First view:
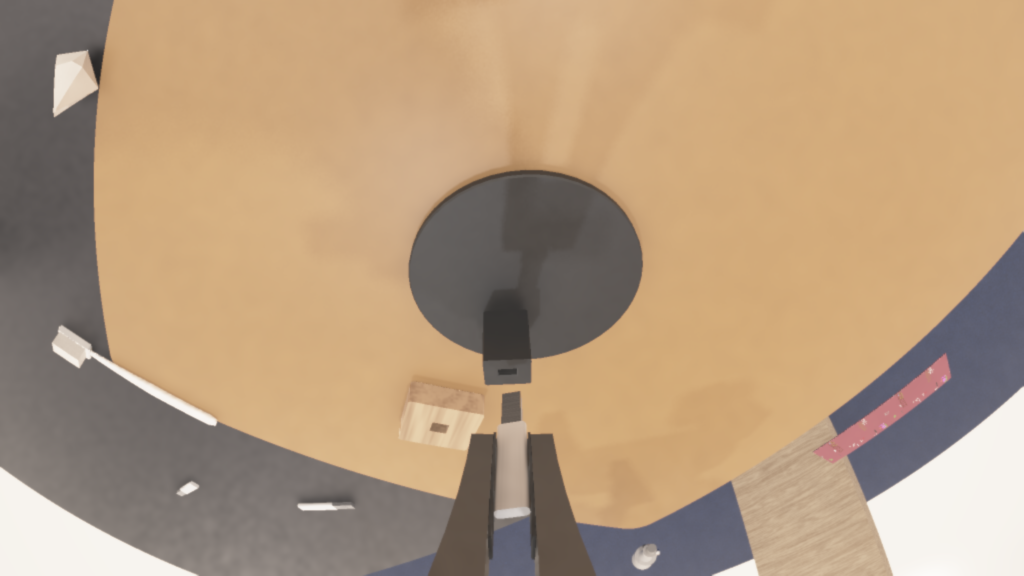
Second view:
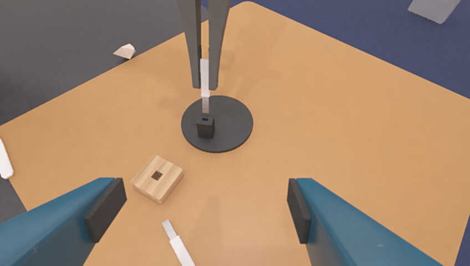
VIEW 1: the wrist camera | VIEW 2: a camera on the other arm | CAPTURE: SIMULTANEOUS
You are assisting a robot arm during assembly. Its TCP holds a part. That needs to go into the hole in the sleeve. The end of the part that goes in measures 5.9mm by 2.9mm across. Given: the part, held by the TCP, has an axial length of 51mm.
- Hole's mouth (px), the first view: (507, 372)
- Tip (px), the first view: (512, 395)
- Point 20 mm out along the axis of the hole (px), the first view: (509, 422)
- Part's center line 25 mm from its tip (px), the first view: (512, 443)
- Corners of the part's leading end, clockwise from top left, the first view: (502, 393), (520, 390), (521, 397), (503, 400)
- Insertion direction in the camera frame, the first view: [-0.03, -0.65, 0.76]
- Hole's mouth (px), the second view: (205, 119)
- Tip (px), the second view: (205, 112)
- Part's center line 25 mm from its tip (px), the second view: (205, 87)
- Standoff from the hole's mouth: 10.2 mm
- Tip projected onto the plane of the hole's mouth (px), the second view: (206, 118)
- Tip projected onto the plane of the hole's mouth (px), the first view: (510, 371)
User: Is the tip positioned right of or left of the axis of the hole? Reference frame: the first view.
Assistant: Right
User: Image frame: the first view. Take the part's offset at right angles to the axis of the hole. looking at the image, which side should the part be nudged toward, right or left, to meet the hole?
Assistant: left
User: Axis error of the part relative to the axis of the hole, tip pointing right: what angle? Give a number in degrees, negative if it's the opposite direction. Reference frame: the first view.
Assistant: 1.4
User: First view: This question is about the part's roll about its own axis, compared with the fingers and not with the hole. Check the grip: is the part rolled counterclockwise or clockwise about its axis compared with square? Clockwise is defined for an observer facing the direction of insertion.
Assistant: Counterclockwise
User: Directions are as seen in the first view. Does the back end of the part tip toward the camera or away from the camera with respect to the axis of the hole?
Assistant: Toward
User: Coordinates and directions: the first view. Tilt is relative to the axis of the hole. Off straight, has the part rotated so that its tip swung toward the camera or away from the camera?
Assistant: Away from the camera
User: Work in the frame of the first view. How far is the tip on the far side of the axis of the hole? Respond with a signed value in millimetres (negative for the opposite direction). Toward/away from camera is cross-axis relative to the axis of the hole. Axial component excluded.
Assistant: -0.7
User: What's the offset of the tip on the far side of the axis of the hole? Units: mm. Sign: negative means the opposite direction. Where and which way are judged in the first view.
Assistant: -0.7
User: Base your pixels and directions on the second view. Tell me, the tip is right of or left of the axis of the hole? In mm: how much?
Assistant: 1.3 mm right
